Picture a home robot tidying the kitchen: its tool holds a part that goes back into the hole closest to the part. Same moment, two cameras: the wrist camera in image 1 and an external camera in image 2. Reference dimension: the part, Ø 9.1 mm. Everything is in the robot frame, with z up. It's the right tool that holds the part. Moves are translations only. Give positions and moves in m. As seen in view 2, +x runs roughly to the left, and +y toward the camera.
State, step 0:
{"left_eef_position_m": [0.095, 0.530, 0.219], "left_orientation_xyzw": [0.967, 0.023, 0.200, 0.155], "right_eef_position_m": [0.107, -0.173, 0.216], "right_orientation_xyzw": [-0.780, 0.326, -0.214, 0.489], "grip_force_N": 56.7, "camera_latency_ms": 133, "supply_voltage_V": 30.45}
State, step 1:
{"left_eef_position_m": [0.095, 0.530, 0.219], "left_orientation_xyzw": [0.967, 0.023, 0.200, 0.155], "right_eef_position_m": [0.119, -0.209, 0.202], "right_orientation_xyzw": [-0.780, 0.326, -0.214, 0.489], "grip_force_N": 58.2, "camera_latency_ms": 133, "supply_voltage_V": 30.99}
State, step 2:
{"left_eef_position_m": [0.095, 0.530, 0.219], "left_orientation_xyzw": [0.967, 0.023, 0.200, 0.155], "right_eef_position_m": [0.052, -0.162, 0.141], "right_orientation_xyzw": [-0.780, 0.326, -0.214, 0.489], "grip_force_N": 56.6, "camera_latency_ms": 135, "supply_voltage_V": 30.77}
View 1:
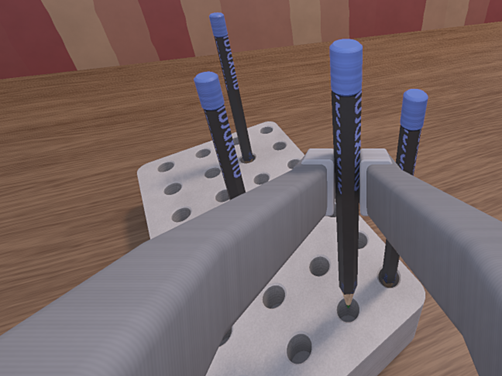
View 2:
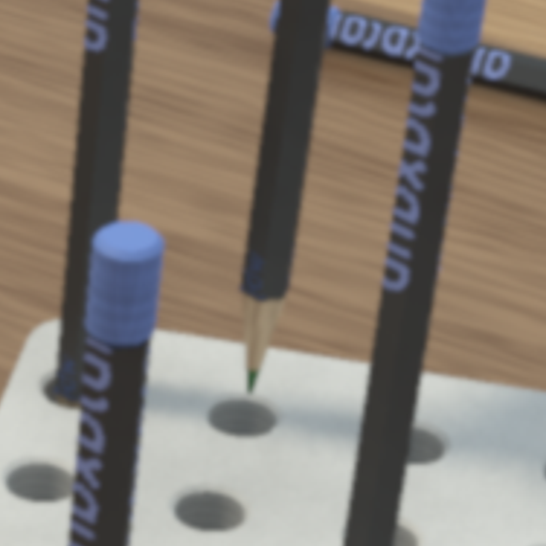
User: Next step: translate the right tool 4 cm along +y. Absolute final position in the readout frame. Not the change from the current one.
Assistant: [0.052, -0.122, 0.141]
